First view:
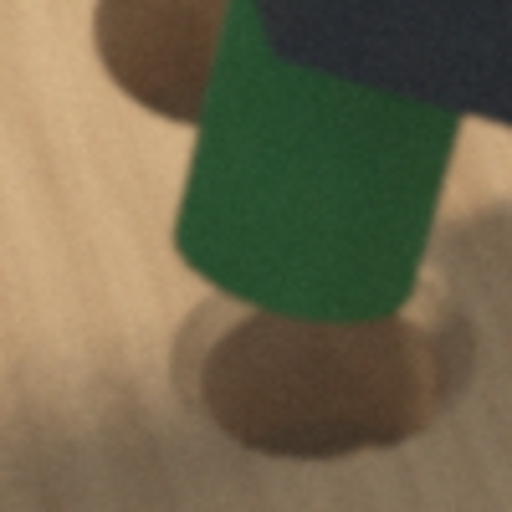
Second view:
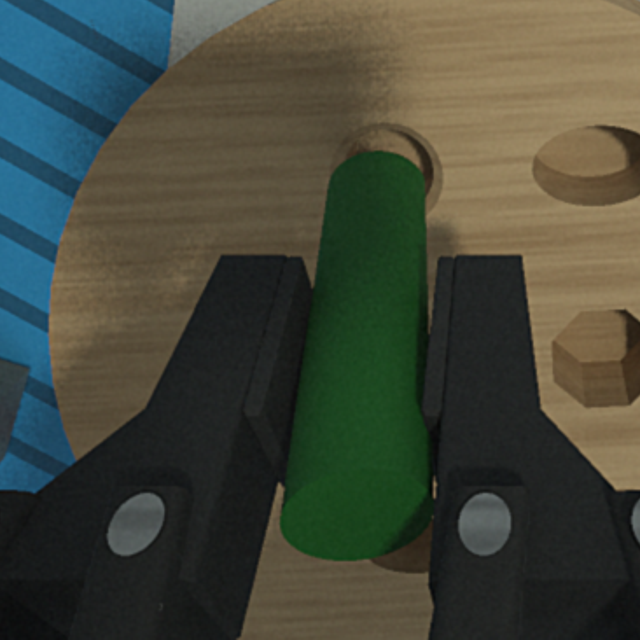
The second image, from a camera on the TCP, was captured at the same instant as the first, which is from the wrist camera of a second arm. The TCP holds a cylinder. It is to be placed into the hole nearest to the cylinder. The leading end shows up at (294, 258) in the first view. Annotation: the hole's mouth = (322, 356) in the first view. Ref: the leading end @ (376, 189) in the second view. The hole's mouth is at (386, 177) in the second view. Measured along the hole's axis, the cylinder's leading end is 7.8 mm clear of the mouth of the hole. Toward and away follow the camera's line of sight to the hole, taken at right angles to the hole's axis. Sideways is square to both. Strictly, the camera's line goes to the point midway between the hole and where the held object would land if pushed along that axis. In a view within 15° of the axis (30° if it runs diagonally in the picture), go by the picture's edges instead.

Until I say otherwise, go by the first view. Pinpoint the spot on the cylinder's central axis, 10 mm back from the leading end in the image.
(333, 107)
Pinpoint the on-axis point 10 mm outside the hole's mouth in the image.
(318, 226)
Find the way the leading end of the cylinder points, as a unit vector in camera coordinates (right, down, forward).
[-0.22, 0.83, 0.52]
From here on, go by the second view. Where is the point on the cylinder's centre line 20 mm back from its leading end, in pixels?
(370, 295)
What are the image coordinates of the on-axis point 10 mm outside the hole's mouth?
(373, 204)
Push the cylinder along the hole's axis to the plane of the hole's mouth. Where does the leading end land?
(386, 168)
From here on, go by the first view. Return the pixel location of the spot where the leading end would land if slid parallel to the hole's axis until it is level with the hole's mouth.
(298, 359)
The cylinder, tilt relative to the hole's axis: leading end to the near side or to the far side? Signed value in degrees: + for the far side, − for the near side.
-11
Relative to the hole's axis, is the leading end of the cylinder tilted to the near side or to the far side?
Near side
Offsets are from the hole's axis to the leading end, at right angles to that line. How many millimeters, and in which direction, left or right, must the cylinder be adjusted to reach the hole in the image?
1.5 mm, right
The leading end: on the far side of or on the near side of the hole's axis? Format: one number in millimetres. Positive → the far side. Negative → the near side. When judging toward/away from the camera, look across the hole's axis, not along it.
-0.2
